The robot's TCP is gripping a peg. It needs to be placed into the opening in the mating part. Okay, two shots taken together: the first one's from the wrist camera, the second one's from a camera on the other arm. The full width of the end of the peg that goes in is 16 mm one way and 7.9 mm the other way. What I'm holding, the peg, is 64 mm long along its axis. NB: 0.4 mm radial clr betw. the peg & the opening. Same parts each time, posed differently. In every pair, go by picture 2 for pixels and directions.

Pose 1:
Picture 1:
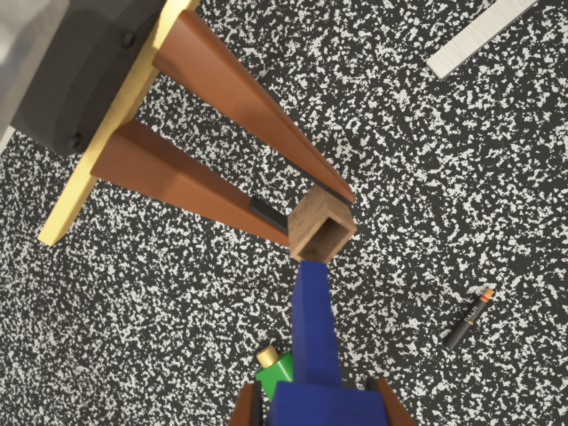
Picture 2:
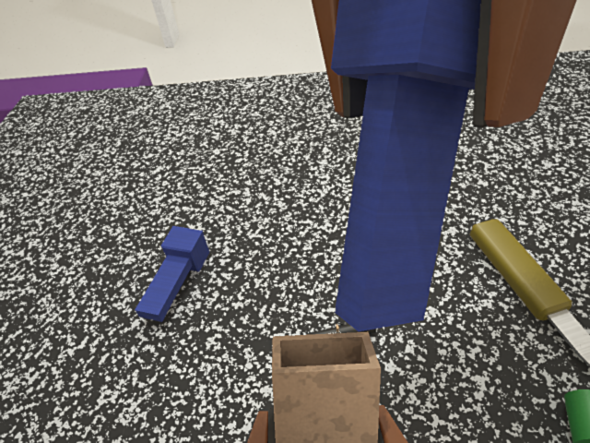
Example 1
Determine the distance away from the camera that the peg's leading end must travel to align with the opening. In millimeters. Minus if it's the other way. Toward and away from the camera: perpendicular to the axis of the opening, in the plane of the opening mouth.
-3.8

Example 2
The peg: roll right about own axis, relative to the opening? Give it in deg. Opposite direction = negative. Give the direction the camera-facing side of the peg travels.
25.6

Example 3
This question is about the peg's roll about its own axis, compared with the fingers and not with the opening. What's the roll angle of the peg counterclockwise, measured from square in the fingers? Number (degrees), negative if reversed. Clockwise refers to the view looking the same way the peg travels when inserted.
-11.6

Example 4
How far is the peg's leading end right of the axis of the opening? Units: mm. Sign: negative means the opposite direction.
10.9

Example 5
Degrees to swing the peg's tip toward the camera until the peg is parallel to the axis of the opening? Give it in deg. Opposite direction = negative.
-5.9

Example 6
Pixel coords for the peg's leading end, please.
[379, 316]

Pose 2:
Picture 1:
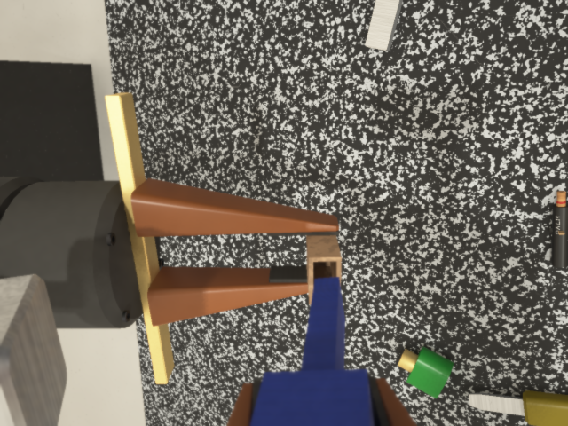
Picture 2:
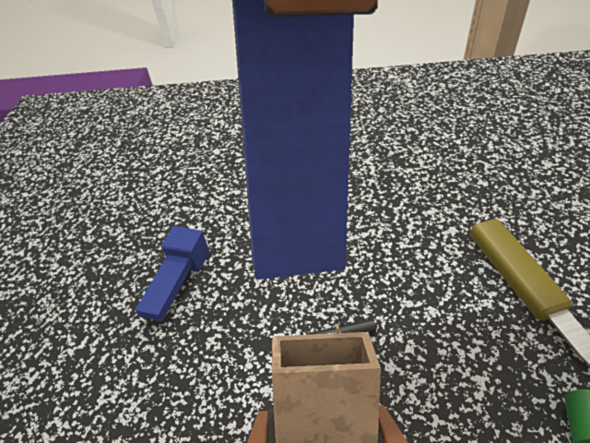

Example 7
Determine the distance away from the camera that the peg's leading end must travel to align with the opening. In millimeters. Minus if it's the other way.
0.0

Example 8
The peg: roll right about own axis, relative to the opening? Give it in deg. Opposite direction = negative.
8.0

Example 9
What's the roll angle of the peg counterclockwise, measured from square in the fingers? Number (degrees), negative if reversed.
8.0

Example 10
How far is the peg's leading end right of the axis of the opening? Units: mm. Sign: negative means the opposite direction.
-4.6

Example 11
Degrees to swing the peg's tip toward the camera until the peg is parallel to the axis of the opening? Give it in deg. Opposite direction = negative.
7.2

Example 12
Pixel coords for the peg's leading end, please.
[297, 263]
